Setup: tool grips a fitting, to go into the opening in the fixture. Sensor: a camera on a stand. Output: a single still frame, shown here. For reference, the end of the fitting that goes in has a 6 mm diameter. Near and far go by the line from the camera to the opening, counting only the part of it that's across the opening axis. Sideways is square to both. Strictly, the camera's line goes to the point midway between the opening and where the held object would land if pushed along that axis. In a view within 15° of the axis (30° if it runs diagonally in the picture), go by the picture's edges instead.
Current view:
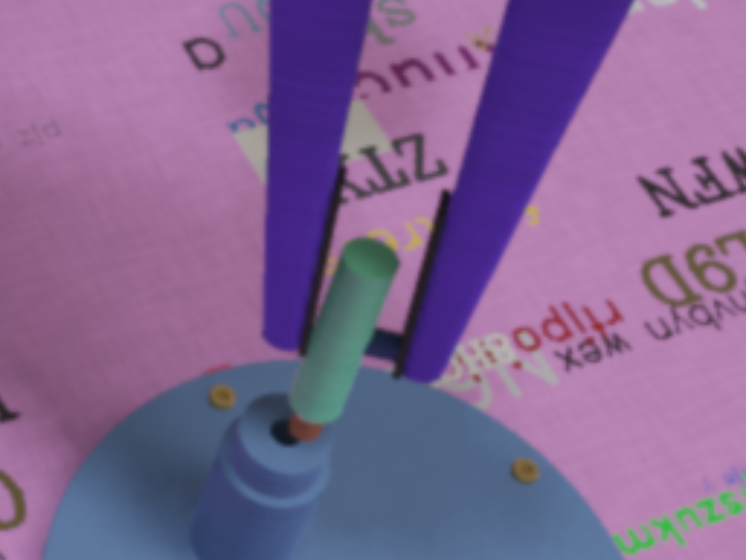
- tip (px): [304, 429]
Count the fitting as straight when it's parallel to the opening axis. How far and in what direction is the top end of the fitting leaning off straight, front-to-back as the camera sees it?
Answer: 7° away from the camera
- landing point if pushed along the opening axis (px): [301, 435]
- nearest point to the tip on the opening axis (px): [288, 426]
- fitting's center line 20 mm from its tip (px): [331, 360]
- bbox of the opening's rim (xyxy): [269, 419, 302, 446]
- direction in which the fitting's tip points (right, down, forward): [-0.14, 0.68, 0.72]
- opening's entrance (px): [286, 432]
